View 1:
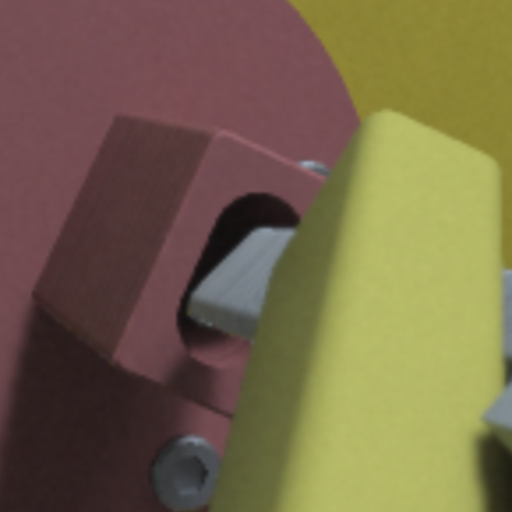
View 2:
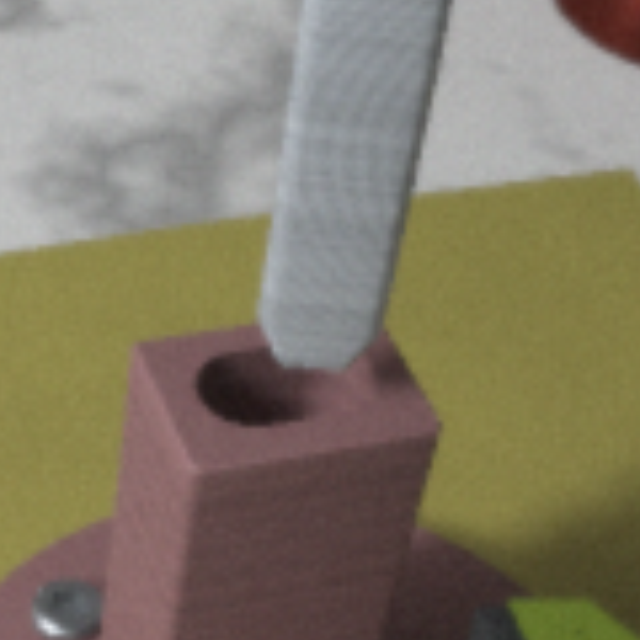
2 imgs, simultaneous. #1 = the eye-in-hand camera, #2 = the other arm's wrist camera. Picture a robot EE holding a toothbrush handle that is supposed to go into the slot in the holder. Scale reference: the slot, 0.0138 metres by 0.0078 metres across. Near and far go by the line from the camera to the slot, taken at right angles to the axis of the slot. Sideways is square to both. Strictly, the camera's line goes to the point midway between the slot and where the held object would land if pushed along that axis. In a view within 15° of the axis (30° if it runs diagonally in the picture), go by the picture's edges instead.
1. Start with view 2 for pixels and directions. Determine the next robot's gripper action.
Swing the toothbrush handle's tail end 6 degrees away from the camera, pivoting on its leading end. Turn it 22 degrees counterclockwise, as seen from its tail end. Move the toothbrush handle 2.3 mm away from the camera. Then slide it straight in.
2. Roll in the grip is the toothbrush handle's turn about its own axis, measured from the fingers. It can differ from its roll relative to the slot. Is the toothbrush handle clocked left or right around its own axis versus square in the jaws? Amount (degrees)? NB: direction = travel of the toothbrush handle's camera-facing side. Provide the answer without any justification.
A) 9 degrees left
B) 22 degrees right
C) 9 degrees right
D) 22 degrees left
D
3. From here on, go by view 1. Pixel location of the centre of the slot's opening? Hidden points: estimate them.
(241, 278)
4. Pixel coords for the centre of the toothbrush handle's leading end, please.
(224, 274)
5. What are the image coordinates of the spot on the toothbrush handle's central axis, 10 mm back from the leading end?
(250, 278)
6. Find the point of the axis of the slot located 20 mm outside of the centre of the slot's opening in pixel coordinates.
(313, 312)
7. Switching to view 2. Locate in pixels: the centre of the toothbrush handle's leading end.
(312, 359)
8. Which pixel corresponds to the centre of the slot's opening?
(287, 382)
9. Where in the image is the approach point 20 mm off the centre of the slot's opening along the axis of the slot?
(325, 160)
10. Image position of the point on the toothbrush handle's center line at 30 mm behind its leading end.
(374, 20)
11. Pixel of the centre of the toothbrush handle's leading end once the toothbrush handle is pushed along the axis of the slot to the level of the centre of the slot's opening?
(303, 408)
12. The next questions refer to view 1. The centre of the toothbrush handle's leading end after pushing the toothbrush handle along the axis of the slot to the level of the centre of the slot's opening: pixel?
(209, 267)
